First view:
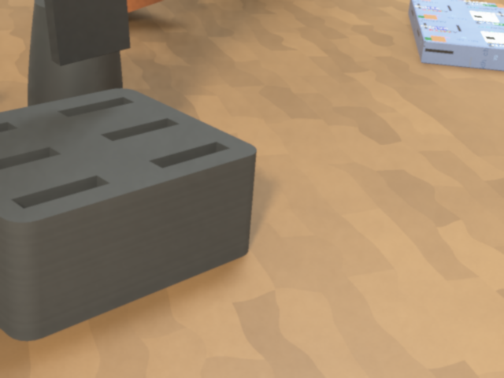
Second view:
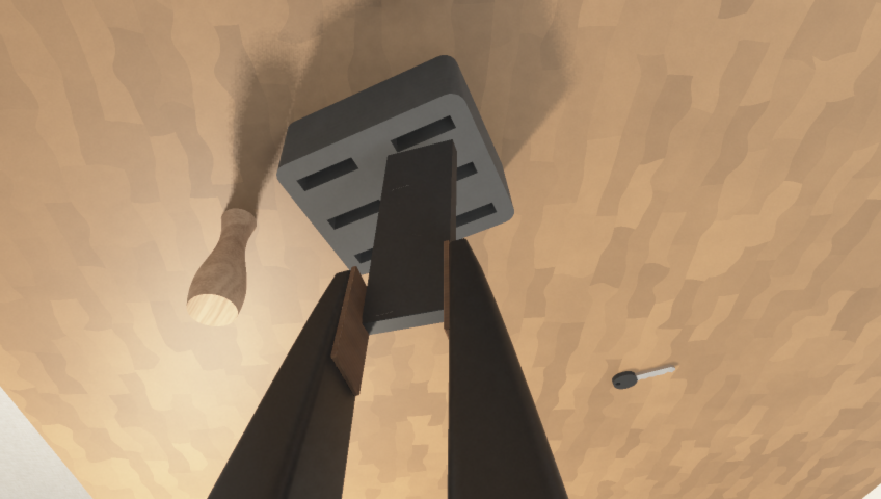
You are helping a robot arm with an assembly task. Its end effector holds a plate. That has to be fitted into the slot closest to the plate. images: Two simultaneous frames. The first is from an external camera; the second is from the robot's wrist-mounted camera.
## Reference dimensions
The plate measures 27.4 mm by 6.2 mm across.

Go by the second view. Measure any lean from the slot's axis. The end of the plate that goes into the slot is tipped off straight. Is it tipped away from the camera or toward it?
toward
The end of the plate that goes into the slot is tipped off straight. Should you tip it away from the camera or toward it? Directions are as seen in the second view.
away
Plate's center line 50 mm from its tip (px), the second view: (414, 241)
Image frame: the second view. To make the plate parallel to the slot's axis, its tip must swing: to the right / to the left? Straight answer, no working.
Left
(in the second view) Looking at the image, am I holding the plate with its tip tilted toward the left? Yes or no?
No
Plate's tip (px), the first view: (91, 54)
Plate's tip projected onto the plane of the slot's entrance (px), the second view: (420, 129)
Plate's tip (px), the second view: (422, 153)
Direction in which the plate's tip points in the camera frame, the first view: [0.00, 0.86, 0.50]
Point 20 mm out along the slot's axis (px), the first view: (96, 51)
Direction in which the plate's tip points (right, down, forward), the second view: [0.03, -0.71, 0.70]
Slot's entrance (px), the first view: (96, 106)
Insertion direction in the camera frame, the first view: [-0.07, 0.90, 0.42]
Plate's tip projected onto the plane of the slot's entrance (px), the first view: (92, 104)
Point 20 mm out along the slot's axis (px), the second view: (425, 160)
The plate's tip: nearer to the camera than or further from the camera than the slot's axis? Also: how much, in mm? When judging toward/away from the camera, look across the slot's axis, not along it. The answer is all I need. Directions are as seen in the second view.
Nearer, 2.5 mm
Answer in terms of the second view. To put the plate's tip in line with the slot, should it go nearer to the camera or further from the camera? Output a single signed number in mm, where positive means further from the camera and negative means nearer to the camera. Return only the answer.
2.5
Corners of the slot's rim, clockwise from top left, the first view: (57, 111), (123, 97), (134, 102), (68, 117)
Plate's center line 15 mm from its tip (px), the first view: (87, 12)
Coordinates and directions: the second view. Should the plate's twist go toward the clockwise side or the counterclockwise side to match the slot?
counterclockwise
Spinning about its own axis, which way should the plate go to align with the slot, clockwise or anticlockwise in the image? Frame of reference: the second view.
It should go anticlockwise.
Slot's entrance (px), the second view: (423, 134)
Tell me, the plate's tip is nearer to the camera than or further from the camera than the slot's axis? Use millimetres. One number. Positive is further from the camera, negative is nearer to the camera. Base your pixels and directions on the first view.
2.2
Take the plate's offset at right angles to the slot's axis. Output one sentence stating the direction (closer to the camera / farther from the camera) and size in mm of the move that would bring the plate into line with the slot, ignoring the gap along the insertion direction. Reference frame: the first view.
Move it 2.2 mm closer to the camera.
